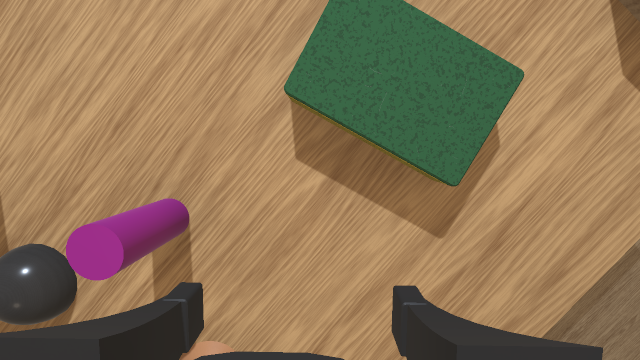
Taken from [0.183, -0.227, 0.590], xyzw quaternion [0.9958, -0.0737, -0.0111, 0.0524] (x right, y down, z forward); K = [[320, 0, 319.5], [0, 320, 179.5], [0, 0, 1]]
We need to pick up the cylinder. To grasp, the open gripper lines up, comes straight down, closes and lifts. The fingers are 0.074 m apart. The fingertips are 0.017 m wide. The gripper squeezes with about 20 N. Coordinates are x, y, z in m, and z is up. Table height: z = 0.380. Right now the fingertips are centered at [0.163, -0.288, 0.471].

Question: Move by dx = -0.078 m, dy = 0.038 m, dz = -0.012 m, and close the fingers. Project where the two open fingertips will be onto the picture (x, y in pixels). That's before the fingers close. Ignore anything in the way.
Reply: [18, 232] and [191, 234]

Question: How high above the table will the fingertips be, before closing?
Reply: 0.079 m

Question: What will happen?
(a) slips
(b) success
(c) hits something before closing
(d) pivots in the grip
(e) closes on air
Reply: e

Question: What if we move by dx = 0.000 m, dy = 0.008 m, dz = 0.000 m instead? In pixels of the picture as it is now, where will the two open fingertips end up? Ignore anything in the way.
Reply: [200, 287] and [389, 290]

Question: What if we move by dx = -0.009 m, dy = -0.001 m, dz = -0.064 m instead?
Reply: [229, 255] and [354, 257]

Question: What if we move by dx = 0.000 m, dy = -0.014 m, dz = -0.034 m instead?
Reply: [234, 297] and [381, 300]
